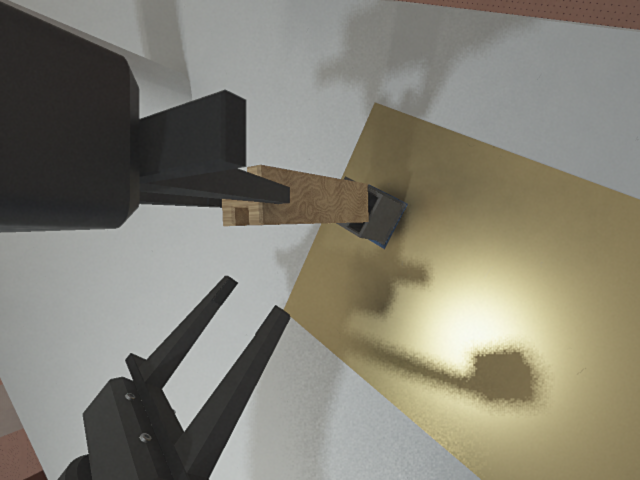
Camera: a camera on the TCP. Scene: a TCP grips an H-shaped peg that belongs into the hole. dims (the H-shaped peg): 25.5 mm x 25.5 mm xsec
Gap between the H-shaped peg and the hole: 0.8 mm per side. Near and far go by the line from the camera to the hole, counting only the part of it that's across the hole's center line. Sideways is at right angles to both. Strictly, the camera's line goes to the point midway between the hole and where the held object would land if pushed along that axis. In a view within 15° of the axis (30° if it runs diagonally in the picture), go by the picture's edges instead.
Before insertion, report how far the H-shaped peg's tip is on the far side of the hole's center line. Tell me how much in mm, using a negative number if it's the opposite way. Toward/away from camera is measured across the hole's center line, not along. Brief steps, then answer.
Tip at [352, 204], hole at [352, 206]
Gap along the axis ≈ 2.2 mm
Pushed straight in, it lands at [353, 204]
Its miss has a component of 0.2 px to the near side
Scale that way ≈ 1.28 px/mm
Offset = 0.2 / 1.28 = 0.2 mm
So: -0.2

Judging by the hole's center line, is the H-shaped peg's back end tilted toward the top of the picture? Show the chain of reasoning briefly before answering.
Tip at [352, 204]
50 mm back along its center line: [309, 201]
If it were straight, that would be at [314, 190]
The difference has a component of 11.6 px toward the bottom of the picture
At about 1.77 px/mm, that's 11.6 / 1.77 = 6.6 mm
Its back end leans asin(6.6 / 50) = 8° that way, so its tip points toward the top of the picture
So: No

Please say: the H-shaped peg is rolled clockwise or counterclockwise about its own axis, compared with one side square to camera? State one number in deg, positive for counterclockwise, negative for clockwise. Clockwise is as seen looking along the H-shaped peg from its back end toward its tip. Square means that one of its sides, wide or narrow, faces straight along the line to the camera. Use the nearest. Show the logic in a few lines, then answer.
Across its tip, its midline runs from [351, 187] to [352, 220]
Square to the camera, that would run from [353, 187] to [350, 220]
So it's rolled about 7° counterclockwise
So: 7

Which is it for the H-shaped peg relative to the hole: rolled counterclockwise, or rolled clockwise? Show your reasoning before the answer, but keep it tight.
Across its tip, its midline runs from [351, 187] to [352, 220]
Matched to the hole, that would run from [358, 188] to [345, 219]
So it's rolled about 29° counterclockwise
So: Counterclockwise
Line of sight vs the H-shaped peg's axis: 29°
